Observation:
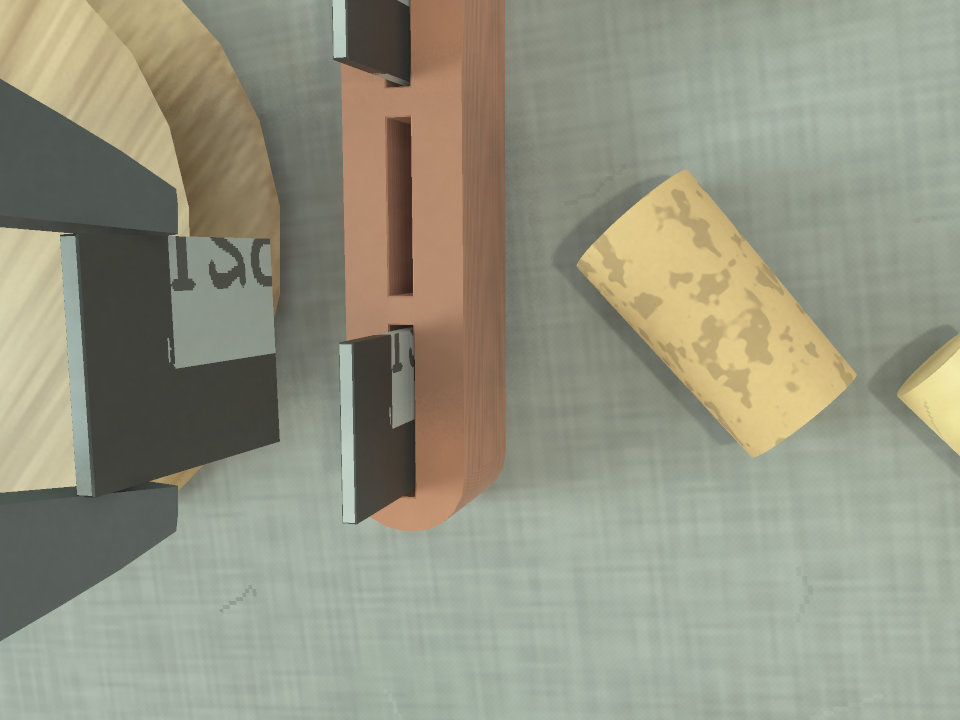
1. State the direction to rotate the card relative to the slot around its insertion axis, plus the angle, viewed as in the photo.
clockwise, 2°
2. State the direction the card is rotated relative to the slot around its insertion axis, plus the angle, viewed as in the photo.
counterclockwise, 2°
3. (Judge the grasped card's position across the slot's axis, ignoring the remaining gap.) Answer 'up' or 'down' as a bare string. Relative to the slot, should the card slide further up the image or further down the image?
up
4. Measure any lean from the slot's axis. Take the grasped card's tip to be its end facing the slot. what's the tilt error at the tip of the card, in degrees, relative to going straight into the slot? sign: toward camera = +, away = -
+3°
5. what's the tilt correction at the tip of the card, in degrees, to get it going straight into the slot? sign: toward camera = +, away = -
-3°
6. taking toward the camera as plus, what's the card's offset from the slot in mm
-4.9 mm
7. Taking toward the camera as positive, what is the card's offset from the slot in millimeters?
-4.9 mm
